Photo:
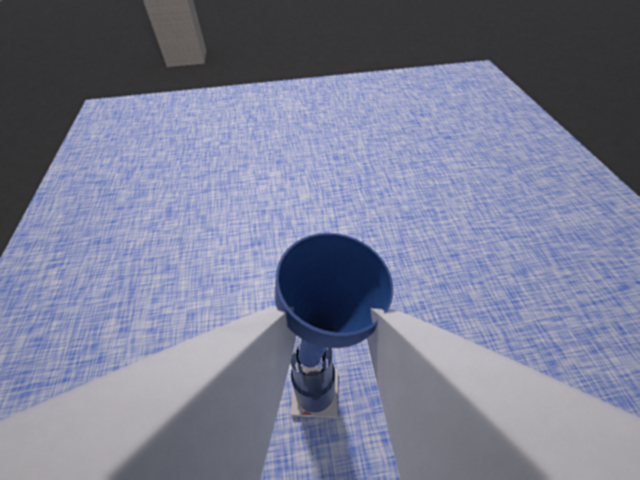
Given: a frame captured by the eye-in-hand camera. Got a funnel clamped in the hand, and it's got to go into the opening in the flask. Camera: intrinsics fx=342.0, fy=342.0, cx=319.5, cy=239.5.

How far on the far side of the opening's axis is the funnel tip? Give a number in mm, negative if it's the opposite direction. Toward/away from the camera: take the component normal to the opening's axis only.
-4.1

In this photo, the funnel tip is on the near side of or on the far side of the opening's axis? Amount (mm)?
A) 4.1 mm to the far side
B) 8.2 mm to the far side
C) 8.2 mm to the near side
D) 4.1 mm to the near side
D

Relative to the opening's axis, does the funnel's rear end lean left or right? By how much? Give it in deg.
Right, 9°

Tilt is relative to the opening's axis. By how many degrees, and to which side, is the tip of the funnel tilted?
9° to the left

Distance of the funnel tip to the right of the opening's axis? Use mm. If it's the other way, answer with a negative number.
-0.7

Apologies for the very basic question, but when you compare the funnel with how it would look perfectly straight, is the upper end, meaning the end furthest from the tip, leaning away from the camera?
No

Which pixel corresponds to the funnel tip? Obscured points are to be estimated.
(309, 356)

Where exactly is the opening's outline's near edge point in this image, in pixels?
(312, 368)

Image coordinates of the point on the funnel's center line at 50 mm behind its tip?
(325, 308)

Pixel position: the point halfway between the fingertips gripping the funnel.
(331, 321)

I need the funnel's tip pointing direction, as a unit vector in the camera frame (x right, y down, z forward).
[-0.14, 0.62, 0.77]

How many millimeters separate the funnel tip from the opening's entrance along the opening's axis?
7.3 mm

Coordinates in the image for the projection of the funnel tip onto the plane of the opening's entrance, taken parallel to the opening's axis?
(310, 361)
